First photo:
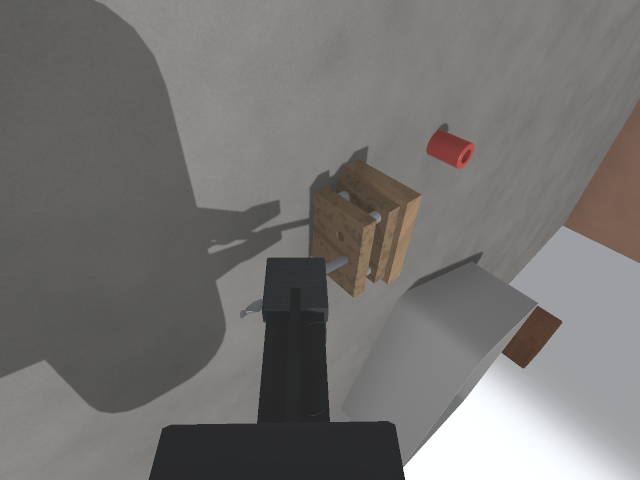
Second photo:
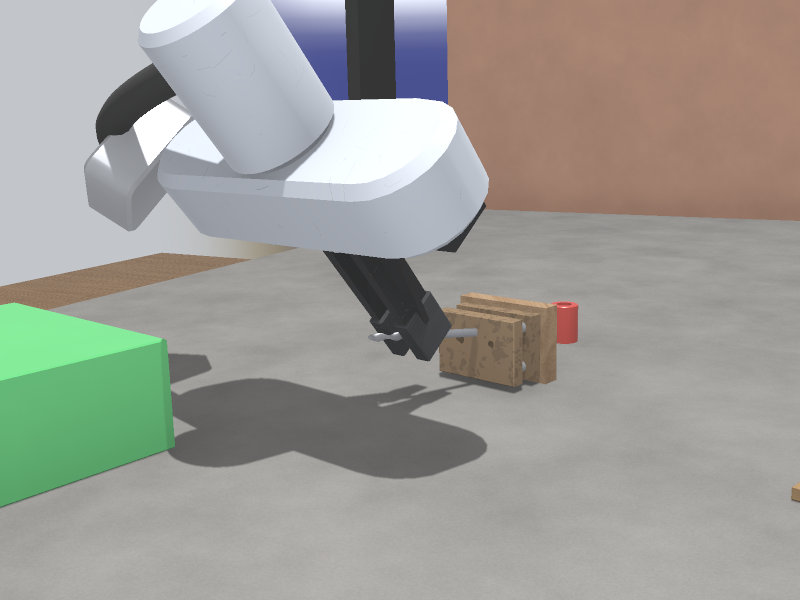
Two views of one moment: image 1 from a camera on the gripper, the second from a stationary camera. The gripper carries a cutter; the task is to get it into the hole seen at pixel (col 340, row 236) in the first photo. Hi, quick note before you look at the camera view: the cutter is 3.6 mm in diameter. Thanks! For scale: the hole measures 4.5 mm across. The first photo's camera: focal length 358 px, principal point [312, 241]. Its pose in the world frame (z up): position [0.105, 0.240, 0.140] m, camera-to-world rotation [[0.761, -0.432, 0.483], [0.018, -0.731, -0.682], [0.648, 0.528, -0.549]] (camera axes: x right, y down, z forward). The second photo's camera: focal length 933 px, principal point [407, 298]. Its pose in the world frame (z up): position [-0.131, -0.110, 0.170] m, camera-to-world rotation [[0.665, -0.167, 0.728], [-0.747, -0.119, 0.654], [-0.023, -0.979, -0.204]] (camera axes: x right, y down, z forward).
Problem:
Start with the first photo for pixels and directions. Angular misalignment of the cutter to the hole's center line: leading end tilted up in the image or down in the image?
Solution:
Down
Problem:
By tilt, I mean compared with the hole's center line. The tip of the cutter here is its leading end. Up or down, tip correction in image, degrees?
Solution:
Up 3°
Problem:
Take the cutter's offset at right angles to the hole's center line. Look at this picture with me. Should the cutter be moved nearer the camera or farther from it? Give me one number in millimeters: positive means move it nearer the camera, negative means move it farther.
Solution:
+5.0 mm
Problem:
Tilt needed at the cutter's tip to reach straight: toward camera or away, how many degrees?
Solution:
Toward, 16°
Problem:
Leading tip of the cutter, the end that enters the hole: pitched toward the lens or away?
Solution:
Away
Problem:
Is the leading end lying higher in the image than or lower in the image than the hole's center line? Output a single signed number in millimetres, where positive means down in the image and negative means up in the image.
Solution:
9.0
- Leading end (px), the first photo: [345, 259]
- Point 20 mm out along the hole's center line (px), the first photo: [301, 258]
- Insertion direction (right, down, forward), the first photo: [0.76, -0.43, 0.48]
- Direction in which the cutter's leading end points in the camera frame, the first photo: [0.65, -0.28, 0.70]
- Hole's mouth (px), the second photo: [460, 338]
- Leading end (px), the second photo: [475, 332]
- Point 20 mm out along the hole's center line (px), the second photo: [431, 347]
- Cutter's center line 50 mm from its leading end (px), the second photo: [378, 337]
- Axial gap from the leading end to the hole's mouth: 0.6 mm
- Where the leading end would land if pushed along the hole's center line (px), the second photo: [476, 332]
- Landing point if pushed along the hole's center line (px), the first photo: [346, 258]
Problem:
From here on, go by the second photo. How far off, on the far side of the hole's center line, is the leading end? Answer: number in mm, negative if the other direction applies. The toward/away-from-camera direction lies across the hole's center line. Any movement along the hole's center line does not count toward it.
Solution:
-10.3
